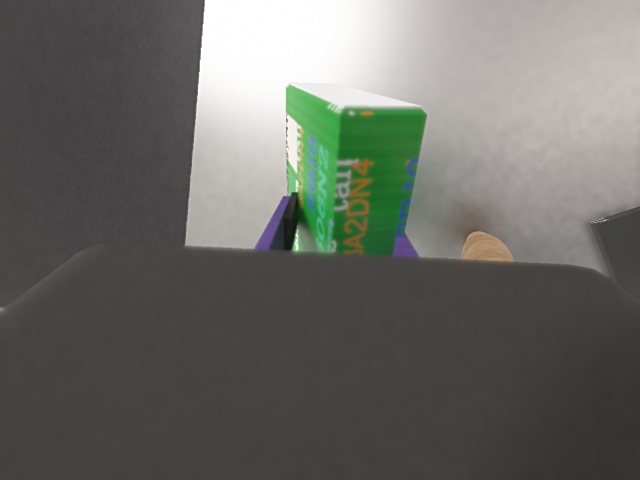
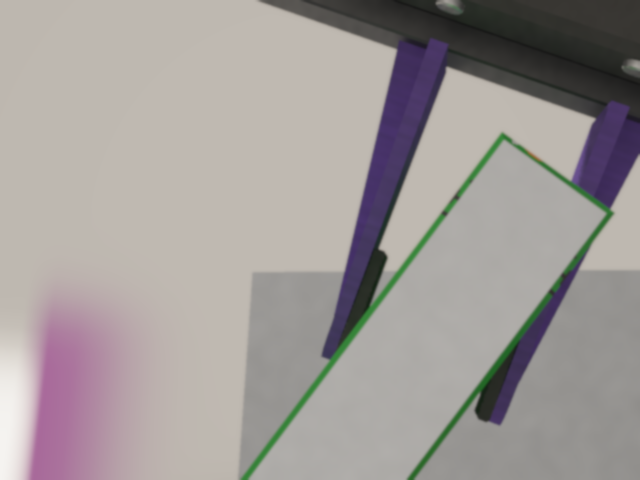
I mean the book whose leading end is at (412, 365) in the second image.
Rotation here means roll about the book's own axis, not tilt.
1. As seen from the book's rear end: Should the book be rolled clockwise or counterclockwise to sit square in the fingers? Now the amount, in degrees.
clockwise, 16°
